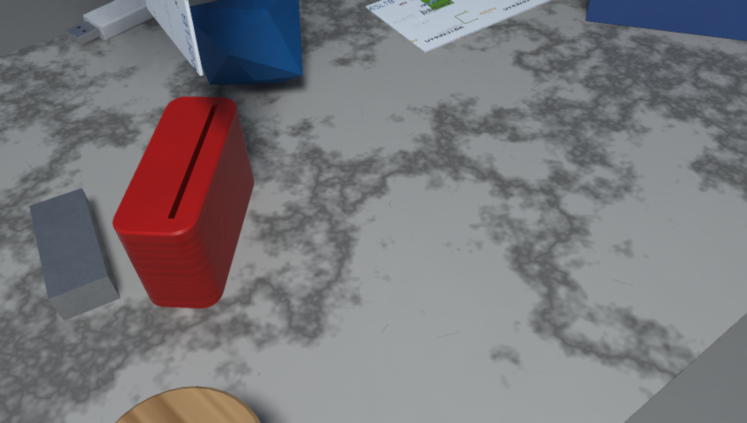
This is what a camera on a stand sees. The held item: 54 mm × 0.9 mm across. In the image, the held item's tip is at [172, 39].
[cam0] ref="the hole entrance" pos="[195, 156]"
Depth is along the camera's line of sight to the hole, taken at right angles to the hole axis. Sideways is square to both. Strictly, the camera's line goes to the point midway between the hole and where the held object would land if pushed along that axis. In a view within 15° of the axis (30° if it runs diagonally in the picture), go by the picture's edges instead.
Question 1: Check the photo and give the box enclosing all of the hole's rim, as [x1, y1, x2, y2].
[167, 105, 217, 217]
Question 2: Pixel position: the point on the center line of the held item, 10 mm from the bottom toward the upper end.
[165, 6]
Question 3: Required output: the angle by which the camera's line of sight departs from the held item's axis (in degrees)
67 degrees
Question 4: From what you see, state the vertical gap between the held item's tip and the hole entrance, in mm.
38.2 mm
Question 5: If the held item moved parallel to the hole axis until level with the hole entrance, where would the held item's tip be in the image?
[202, 138]
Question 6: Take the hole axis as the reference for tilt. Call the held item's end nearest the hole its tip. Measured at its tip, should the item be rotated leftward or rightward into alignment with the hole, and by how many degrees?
Rightward, 4°
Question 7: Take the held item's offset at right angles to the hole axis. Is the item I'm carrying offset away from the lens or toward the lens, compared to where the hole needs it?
It's offset away from the lens.
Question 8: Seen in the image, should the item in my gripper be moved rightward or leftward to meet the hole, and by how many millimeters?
Leftward, 4.1 mm
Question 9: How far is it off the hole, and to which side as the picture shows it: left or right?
4.1 mm to the right
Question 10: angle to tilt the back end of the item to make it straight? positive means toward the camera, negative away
+7°
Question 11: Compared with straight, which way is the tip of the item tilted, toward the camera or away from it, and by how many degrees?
Toward the camera, 7°
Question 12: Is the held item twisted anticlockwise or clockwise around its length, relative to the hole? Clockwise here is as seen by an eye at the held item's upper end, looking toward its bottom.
anticlockwise
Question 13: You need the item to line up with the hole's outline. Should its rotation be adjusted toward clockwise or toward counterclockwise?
It should be adjusted toward clockwise.
